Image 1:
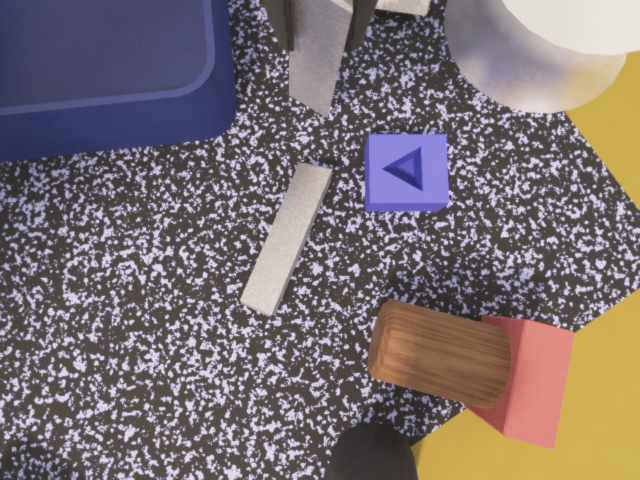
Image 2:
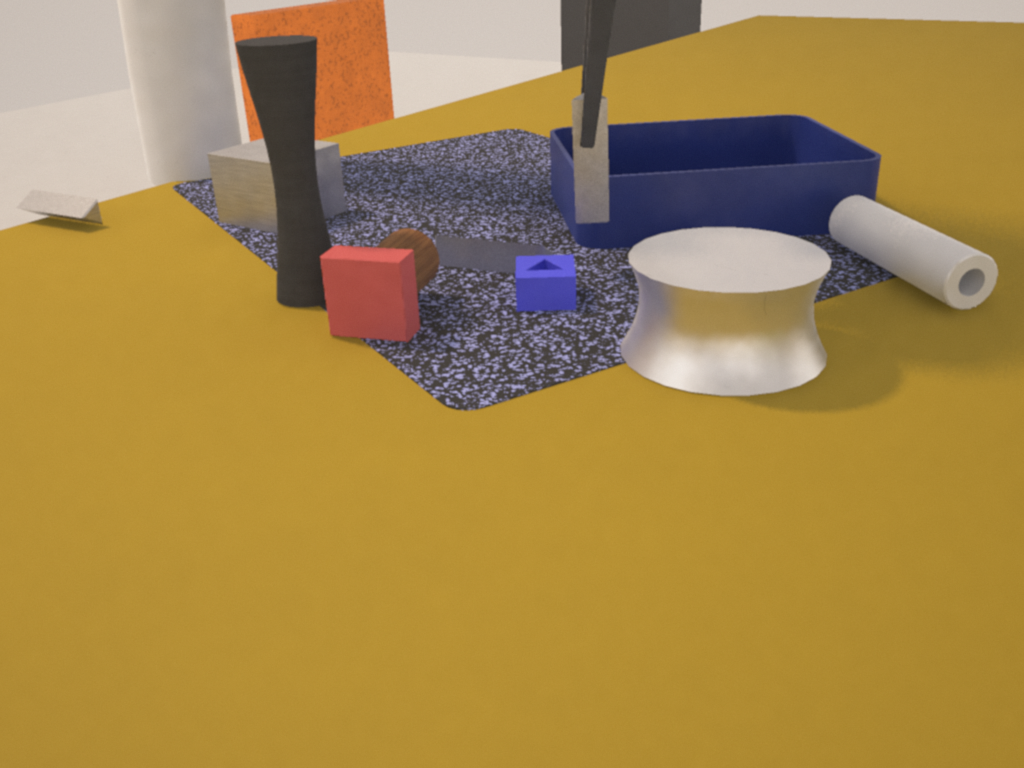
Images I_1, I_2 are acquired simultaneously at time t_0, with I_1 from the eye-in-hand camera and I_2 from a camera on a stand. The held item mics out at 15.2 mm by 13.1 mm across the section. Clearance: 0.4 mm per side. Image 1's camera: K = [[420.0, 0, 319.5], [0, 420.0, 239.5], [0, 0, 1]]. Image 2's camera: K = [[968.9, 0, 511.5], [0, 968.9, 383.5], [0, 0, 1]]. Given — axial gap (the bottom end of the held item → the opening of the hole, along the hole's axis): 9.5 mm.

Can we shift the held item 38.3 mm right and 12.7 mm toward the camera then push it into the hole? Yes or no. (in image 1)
No. Swing the held item's upper end 5 degrees left, pivoting on its tip. Then make that move, and guide it straight in.
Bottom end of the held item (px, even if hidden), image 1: (314, 97)
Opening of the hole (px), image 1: (408, 168)
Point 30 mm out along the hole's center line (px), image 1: (430, 136)
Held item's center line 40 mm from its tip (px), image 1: (324, 25)
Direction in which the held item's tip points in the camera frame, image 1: [-0.08, 0.11, 0.99]
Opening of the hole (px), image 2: (545, 266)
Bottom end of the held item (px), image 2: (592, 220)
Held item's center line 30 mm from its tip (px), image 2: (590, 156)
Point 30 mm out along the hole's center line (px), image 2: (543, 198)
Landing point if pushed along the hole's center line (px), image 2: (592, 240)
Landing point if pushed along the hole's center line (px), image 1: (314, 109)
